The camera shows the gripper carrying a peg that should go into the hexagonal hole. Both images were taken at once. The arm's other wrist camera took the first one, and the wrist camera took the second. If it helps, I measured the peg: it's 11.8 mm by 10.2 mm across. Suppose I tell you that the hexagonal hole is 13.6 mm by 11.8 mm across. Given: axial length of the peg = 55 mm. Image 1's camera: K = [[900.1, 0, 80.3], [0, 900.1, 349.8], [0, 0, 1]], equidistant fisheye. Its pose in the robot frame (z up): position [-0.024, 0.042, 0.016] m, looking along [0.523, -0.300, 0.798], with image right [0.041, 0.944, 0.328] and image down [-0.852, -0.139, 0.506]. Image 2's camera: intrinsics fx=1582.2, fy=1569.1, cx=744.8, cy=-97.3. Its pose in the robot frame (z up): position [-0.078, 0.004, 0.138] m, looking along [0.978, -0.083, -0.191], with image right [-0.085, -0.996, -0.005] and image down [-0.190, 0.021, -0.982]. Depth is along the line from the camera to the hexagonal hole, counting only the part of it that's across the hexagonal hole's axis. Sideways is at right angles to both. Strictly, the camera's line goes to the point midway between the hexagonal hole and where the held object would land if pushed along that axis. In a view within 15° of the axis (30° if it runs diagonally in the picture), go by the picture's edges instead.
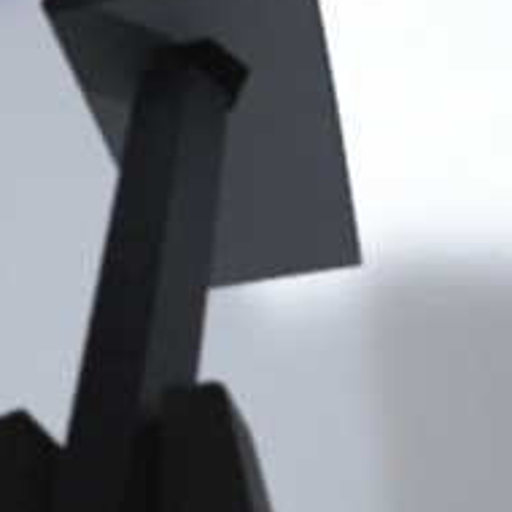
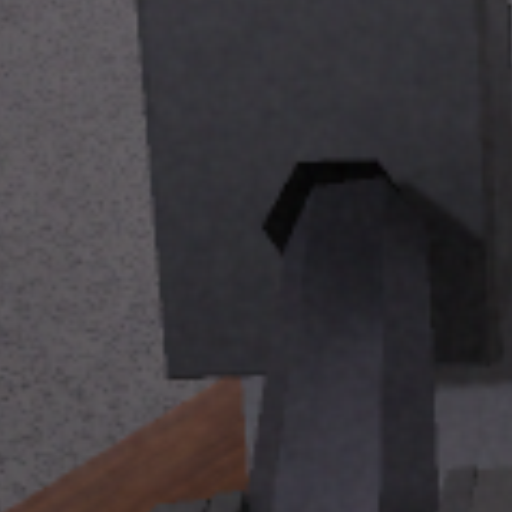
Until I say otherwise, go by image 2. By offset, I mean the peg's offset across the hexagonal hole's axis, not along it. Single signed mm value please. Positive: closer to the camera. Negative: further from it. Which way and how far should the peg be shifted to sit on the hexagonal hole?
-1
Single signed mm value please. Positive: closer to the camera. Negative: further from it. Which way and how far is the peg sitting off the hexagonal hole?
1
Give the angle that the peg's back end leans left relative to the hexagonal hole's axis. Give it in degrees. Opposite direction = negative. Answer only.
-7
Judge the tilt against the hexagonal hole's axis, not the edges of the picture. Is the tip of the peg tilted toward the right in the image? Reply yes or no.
no
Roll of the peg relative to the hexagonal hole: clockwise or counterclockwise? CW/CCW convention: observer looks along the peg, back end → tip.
Counterclockwise
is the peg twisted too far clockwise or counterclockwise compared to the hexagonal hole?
counterclockwise
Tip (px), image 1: (179, 99)
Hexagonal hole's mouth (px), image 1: (193, 80)
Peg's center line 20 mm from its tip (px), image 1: (158, 235)
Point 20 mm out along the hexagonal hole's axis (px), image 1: (200, 212)
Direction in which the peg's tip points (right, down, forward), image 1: [0.17, -0.85, 0.50]
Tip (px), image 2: (356, 234)
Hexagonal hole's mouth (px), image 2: (341, 224)
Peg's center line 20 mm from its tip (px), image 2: (350, 347)
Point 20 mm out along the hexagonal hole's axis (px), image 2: (297, 327)
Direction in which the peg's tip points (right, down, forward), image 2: [-0.21, -0.22, 0.95]
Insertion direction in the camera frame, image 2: [-0.09, -0.19, 0.98]
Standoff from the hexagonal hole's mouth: 3 mm
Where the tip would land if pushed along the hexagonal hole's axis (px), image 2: (361, 223)
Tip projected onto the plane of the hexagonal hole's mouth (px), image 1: (178, 84)
